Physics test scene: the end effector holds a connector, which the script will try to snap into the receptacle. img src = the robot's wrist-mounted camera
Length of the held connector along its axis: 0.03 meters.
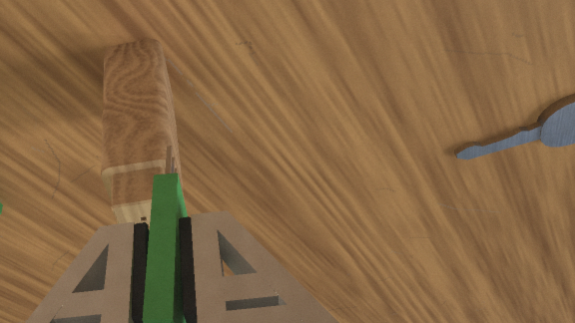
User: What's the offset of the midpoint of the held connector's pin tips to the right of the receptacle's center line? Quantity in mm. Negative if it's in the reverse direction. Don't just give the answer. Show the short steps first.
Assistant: Tip at (173, 164), receptacle at (147, 230)
Gap along the axis ≈ 2.0 mm
Pushed straight in, it lands at (172, 155)
Its miss has a component of 30.1 px right
Scale that way ≈ 5.59 px/mm
Offset = 30.1 / 5.59 = 5.4 mm
Final answer: 5.4

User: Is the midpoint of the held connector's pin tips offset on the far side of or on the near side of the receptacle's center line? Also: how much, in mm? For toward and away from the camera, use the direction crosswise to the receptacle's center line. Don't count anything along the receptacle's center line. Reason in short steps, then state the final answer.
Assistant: Tip at (173, 164), receptacle at (147, 230)
Gap along the axis ≈ 2.0 mm
Pushed straight in, it lands at (172, 155)
Its miss has a component of 72.7 px to the near side
Scale that way ≈ 3.42 px/mm
Offset = 72.7 / 3.42 = 21.3 mm
Final answer: Near side, 21.3 mm

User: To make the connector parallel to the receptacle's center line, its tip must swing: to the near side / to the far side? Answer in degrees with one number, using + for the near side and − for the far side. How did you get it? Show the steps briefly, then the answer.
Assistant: Tip at (173, 164)
20 mm back along its center line: (168, 271)
If it were straight, that would be at (184, 275)
The difference has a component of 3.4 px to the near side
At about 3.72 px/mm, that's 3.4 / 3.72 = 0.9 mm
Its rear end leans asin(0.9 / 20) = 3° that way, so its tip points to the far side
Final answer: 3

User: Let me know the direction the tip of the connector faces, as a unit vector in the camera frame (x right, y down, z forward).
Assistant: [0.06, -0.70, 0.71]

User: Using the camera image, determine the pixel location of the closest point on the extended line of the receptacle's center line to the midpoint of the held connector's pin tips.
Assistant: (147, 238)

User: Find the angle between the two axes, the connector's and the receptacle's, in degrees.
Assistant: 6°
